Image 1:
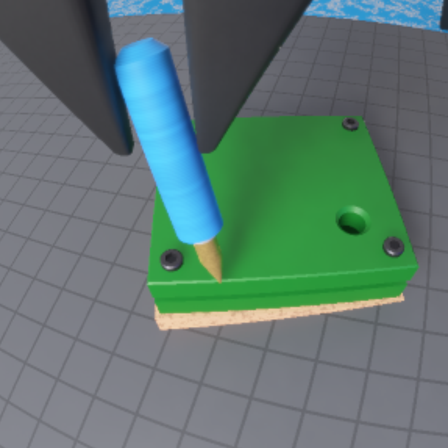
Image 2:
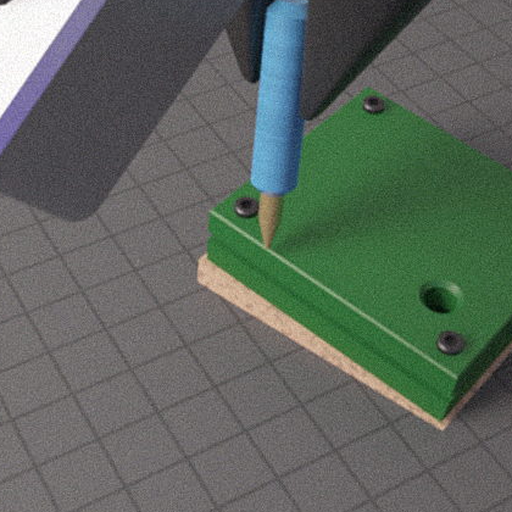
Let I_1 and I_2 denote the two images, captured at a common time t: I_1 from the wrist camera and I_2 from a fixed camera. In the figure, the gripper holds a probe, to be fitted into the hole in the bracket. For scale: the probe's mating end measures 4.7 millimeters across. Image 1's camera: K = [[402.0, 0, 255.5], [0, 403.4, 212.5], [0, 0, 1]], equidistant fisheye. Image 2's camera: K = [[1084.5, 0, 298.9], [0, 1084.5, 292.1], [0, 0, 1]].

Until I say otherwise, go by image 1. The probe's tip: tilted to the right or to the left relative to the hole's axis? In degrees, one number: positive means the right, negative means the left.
15.9
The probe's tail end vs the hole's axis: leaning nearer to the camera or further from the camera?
further
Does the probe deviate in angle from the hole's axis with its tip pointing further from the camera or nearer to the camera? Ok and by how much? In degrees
13.1 degrees nearer
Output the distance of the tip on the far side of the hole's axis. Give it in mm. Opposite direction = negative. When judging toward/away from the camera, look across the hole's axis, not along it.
-23.5
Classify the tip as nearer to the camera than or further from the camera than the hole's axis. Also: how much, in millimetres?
23.5 mm nearer
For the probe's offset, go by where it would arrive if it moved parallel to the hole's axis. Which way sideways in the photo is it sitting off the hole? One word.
left
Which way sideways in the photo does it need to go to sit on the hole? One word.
right
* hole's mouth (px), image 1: (353, 220)
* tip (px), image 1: (220, 281)
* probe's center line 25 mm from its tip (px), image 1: (183, 182)
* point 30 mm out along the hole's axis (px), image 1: (383, 124)
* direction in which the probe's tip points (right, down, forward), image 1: [0.21, 0.80, 0.57]
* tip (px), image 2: (267, 248)
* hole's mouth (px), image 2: (441, 296)
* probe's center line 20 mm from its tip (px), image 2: (276, 157)
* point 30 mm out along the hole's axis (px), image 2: (475, 191)
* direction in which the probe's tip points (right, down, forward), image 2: [-0.11, 0.86, 0.50]
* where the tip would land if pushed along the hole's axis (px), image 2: (266, 252)
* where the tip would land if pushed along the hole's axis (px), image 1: (220, 284)
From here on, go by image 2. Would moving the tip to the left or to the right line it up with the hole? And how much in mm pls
36.3 mm right
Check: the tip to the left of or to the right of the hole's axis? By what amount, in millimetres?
36.3 mm left
